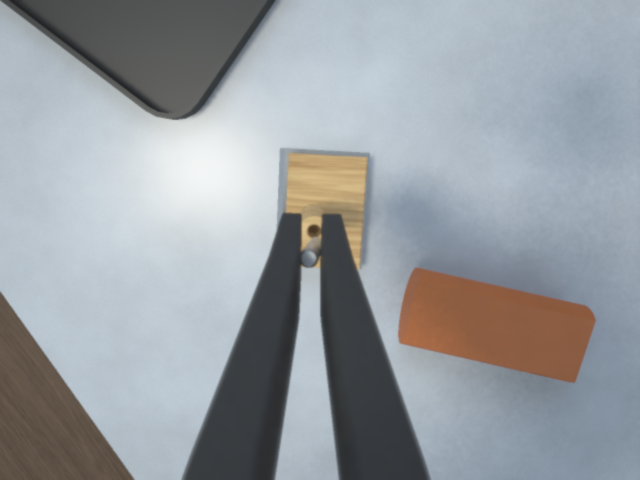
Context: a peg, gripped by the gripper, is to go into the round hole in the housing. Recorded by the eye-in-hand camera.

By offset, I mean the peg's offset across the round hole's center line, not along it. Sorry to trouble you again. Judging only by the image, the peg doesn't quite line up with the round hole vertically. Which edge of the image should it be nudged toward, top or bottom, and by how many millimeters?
Top, 1 mm
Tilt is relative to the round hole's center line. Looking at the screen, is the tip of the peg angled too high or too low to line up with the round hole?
Too low
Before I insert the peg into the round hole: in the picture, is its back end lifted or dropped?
Lifted
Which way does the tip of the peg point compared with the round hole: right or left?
Right
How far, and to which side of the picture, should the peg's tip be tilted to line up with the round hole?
4.2° to the left
